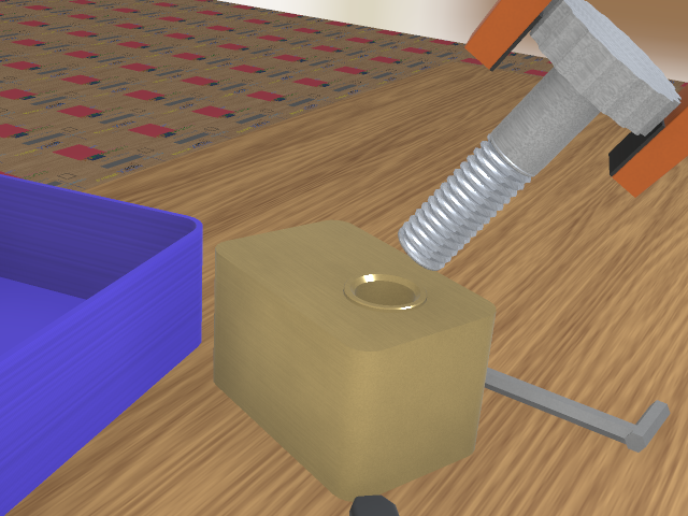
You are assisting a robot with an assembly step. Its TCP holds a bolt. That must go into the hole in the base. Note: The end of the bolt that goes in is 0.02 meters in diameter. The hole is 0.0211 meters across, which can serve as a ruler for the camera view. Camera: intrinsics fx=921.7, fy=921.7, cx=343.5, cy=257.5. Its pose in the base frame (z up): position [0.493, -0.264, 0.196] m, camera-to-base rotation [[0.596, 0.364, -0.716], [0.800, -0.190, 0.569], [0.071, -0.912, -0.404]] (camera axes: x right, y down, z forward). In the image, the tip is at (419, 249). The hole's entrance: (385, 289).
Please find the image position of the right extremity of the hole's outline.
(415, 292)

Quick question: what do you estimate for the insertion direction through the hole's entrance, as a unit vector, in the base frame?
[0.00, 0.00, -1.00]

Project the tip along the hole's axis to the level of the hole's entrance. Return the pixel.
(414, 293)

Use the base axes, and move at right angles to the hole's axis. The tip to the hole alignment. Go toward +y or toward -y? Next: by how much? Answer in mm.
-y, 6.7 mm

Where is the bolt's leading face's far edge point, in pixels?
(421, 237)

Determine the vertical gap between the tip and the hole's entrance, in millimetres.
16.4 mm

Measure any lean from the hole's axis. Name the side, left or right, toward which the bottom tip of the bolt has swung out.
left

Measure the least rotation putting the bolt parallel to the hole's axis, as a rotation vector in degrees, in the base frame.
[20, -28, 0]

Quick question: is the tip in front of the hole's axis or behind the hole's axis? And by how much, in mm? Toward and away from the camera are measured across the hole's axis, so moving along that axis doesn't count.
in front, 1.0 mm

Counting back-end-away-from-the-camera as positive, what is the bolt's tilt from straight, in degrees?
-8.0 degrees

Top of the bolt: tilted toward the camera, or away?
Toward

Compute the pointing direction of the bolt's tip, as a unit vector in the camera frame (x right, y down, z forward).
[-0.60, 0.65, 0.47]

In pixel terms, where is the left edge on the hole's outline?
(355, 286)

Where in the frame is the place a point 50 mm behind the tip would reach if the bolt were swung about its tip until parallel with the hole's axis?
(435, 104)

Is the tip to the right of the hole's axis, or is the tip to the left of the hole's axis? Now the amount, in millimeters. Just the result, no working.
right, 10.0 mm

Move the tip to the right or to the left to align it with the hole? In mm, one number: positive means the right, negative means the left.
-10.0
